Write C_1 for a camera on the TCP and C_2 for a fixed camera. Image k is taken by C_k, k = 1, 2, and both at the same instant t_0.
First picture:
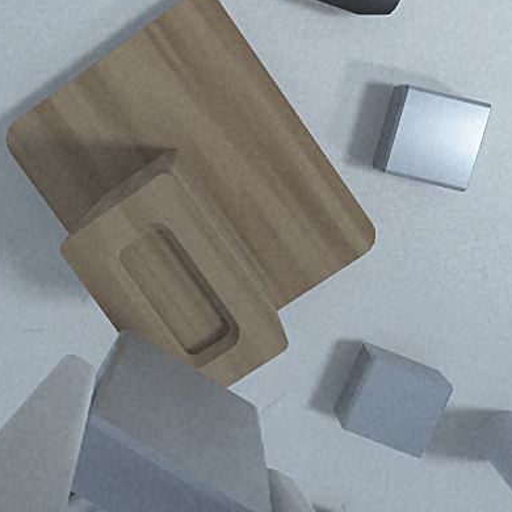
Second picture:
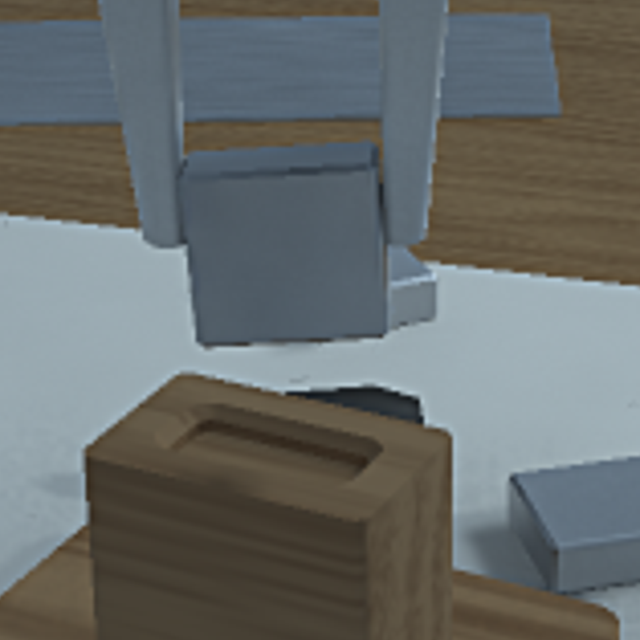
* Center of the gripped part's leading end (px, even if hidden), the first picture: (177, 389)
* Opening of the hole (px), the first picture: (174, 296)
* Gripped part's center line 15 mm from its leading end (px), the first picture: (169, 455)
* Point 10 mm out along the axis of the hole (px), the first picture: (171, 320)
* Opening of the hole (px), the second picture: (267, 443)
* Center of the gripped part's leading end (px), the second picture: (295, 330)
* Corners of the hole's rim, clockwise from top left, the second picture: (161, 440), (202, 406), (374, 446), (336, 481)
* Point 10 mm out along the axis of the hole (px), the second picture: (265, 374)
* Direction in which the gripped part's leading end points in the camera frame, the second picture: [0.08, 0.91, 0.40]
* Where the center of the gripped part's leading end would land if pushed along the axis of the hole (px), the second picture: (299, 462)
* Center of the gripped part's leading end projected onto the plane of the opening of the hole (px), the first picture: (180, 330)
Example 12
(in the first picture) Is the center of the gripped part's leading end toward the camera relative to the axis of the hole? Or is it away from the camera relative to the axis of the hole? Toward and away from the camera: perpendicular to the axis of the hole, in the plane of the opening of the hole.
Away
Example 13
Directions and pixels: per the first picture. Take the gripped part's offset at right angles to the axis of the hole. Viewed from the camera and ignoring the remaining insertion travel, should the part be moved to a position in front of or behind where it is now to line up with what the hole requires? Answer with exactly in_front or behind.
in_front
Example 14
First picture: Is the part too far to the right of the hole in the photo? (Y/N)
Y
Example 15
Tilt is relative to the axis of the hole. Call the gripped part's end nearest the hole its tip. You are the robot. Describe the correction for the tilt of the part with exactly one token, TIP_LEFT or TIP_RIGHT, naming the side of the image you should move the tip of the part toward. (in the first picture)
TIP_LEFT
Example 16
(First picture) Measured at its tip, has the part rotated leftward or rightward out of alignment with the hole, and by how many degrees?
Rightward, 2°
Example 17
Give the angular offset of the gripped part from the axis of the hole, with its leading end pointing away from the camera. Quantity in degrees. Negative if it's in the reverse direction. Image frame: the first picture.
3
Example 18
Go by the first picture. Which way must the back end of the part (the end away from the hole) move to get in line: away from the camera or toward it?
Away from the camera
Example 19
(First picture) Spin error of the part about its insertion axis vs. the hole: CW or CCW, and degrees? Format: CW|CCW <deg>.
CCW 25
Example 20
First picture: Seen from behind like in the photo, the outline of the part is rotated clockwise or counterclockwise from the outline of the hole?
counterclockwise
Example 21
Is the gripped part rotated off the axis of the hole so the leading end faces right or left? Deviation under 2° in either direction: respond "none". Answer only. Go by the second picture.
Right
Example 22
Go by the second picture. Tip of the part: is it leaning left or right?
Right.
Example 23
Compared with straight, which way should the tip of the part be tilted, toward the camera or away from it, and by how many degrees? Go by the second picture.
Away from the camera, 2°
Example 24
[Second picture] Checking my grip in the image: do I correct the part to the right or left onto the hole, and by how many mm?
Left, 4 mm
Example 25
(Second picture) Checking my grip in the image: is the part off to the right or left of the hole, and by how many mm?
Right, 4 mm
